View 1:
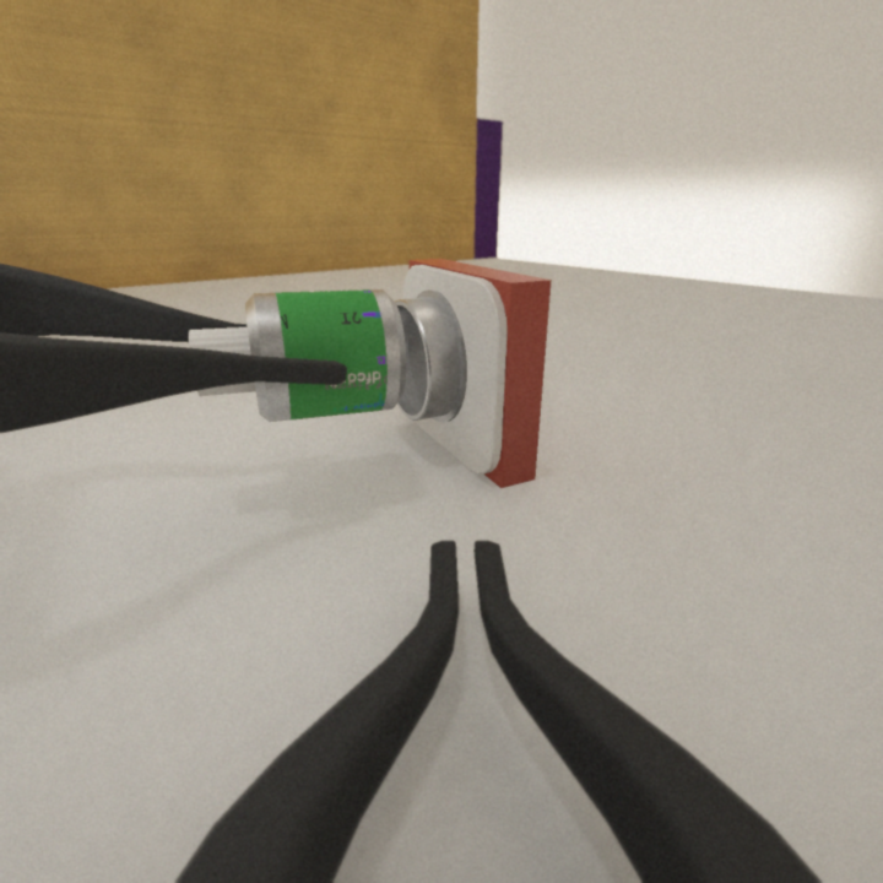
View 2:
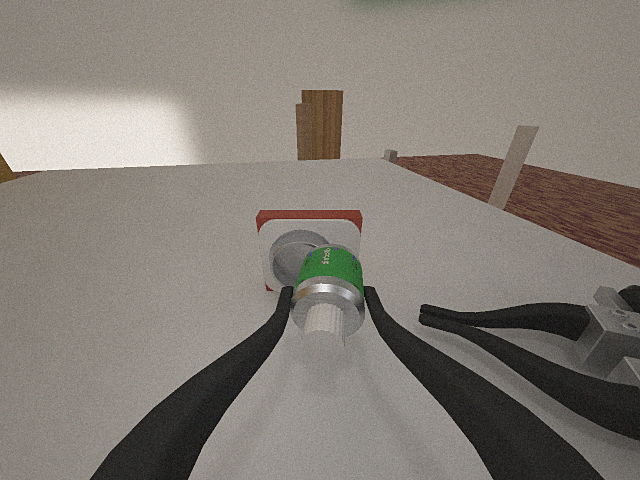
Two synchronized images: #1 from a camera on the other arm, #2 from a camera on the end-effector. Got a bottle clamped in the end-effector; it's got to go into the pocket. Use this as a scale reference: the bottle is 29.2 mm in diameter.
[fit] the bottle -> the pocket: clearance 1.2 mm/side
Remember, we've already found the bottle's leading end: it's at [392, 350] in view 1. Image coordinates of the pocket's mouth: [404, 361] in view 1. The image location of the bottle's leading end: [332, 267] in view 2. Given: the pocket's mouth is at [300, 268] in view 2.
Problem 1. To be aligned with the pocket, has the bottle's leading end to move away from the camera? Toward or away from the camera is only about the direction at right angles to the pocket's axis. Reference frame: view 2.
Yes
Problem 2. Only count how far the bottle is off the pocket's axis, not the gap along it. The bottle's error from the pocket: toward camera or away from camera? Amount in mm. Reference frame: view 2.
Toward camera, 9 mm.
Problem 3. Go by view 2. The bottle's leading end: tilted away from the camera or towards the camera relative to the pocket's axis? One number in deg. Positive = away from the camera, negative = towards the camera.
1
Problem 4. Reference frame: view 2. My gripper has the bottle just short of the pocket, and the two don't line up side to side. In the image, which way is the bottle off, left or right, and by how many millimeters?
Right, 16 mm
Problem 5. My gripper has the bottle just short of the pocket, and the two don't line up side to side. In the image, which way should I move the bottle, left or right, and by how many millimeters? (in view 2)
Left, 16 mm
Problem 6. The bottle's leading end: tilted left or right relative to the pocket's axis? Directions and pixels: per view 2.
Right
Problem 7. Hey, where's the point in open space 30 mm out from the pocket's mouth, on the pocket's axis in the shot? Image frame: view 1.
[299, 375]
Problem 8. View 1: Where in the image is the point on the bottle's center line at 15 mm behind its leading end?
[331, 354]
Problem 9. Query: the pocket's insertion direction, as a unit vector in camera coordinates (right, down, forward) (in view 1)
[0.90, -0.18, 0.40]
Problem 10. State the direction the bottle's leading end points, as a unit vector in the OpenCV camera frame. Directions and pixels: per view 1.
[0.94, -0.12, 0.31]
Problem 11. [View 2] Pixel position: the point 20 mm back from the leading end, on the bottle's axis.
[328, 294]
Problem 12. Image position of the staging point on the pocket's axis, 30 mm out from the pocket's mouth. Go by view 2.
[296, 309]
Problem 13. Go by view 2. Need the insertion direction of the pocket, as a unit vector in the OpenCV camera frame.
[0.00, -0.50, 0.86]
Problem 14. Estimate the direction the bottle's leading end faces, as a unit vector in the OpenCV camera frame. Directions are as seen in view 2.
[0.12, -0.48, 0.87]
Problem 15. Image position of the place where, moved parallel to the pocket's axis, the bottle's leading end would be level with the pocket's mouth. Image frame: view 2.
[331, 256]
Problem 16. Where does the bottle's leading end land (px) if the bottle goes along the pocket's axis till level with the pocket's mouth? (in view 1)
[428, 345]
